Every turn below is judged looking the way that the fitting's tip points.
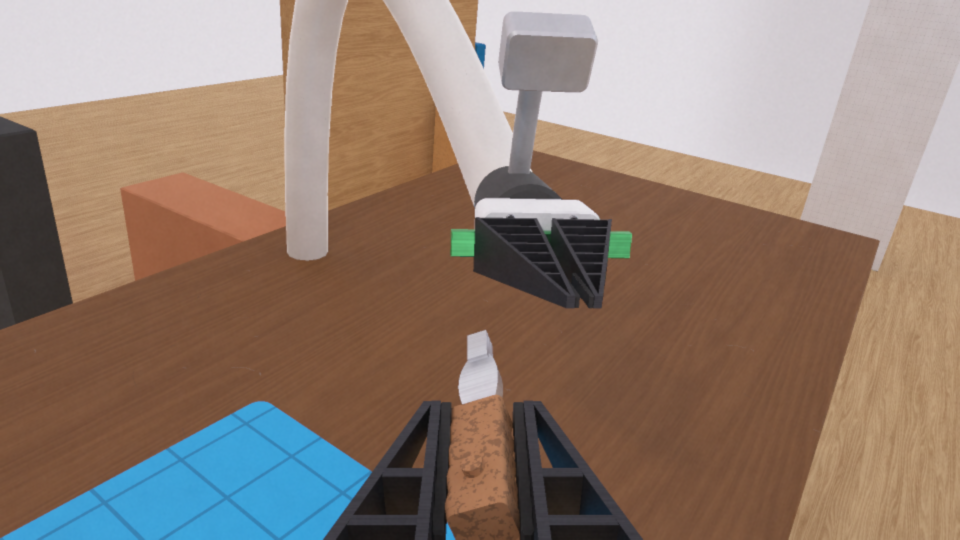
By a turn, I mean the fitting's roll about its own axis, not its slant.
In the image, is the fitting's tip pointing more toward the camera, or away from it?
Away

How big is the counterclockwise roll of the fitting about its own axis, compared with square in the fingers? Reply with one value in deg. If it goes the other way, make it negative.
19
